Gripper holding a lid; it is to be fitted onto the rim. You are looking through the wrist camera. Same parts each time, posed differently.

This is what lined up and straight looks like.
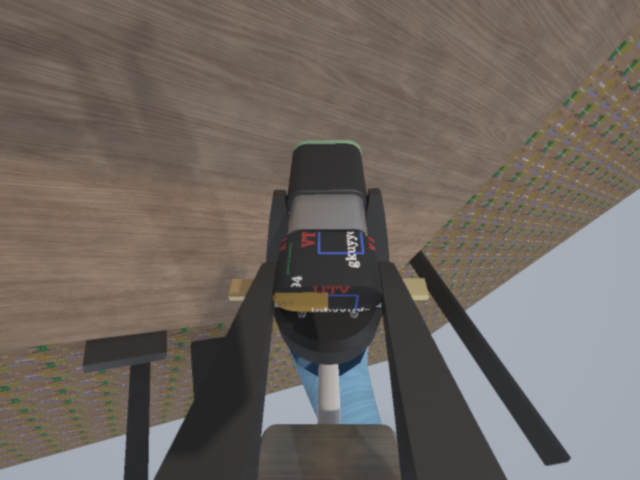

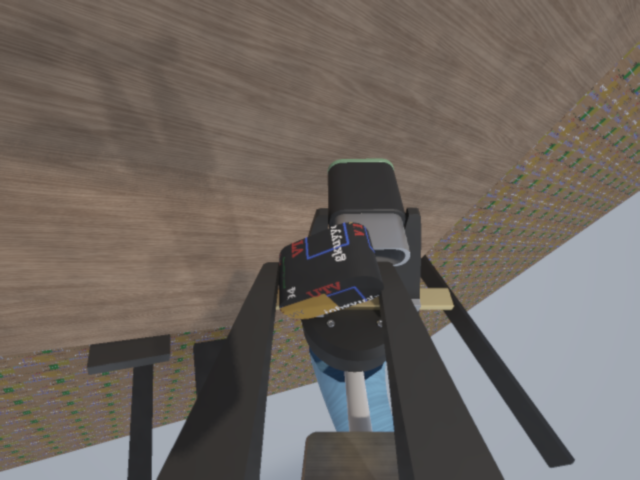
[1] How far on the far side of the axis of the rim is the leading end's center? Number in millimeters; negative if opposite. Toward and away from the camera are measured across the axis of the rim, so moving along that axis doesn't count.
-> -12.2
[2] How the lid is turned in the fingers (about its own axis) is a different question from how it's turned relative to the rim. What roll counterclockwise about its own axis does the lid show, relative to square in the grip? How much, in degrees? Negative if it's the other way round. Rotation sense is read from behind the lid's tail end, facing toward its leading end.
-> 25.3
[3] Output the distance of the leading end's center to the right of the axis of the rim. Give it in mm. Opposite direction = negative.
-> -19.5
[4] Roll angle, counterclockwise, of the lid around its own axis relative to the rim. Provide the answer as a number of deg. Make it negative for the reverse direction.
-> 25.3
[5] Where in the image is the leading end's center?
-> [323, 246]
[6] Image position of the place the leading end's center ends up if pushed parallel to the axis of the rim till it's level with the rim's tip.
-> [323, 242]
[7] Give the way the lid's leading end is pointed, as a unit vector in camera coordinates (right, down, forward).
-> [-0.09, -0.77, 0.64]
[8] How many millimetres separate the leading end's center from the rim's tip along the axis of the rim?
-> 2.0 mm

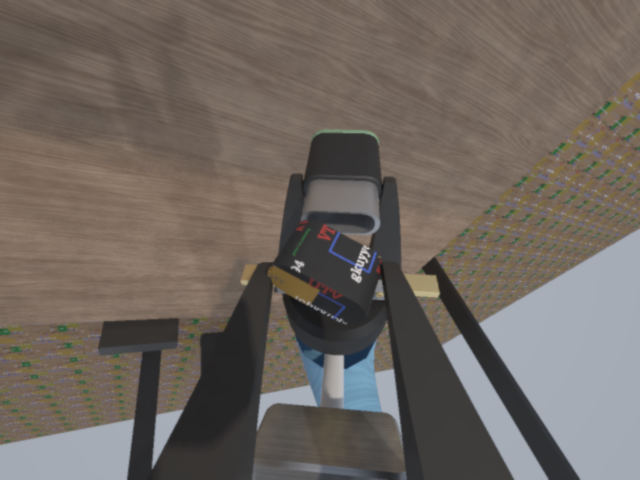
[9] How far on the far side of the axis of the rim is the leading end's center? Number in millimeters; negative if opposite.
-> 3.0
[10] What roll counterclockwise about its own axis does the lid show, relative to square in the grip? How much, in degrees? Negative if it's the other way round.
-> -19.1
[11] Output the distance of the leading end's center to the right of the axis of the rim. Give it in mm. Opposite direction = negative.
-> -0.1
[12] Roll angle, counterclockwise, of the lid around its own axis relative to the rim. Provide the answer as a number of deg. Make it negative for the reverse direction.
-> -18.5
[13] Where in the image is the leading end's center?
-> [338, 248]
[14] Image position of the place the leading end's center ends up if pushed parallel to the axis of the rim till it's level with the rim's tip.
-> [339, 228]
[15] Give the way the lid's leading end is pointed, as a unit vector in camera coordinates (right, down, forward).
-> [0.38, -0.69, 0.62]
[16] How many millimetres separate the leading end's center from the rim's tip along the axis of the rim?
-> 11.0 mm
